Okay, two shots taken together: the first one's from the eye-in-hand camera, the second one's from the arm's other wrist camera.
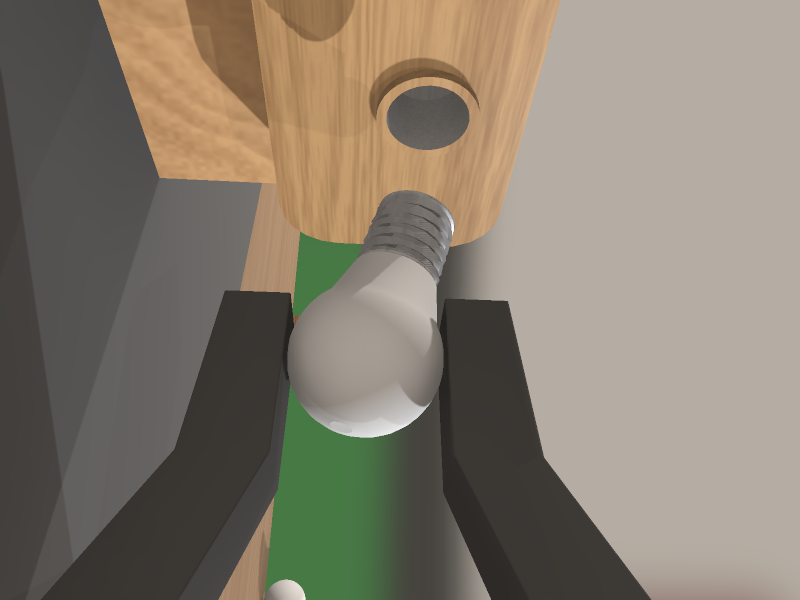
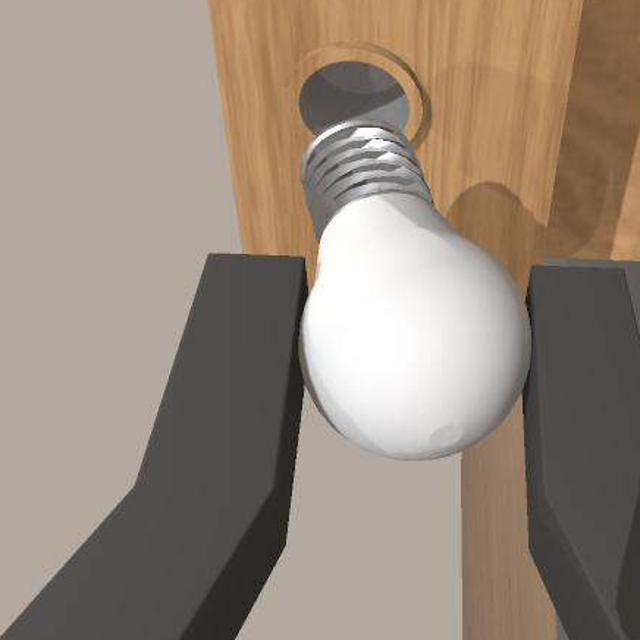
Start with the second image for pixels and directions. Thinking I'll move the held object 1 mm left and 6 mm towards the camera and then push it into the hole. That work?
No. That move goes the wrong way. Tilt the held object's tail end 16° left, pivoting on its leading end. Shift the held object 1 mm left and 6 mm away from the camera. Then push it straight in.

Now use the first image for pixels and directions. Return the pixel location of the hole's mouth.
x=428, y=119

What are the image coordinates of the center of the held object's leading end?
x=417, y=217

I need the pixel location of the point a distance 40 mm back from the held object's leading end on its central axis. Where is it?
x=341, y=425

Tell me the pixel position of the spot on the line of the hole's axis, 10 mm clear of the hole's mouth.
x=429, y=159

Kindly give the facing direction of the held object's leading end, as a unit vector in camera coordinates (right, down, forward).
[0.27, -0.80, 0.54]

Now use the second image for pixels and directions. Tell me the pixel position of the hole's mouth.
x=354, y=107

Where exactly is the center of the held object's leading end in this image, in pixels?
x=356, y=162

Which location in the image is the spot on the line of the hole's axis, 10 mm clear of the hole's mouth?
x=348, y=153

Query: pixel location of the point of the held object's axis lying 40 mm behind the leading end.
x=445, y=432

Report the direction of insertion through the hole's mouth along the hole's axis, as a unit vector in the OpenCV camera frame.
[-0.02, -0.71, 0.70]

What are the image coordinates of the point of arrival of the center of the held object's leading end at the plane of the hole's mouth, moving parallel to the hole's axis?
x=366, y=75

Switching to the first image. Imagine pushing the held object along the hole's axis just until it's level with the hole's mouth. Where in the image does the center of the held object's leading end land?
x=416, y=141

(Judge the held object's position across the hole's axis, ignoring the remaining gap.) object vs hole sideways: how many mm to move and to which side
2 mm, right

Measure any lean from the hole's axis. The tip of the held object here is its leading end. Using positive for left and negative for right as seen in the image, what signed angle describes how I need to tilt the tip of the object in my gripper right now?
16°

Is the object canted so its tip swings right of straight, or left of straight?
Right
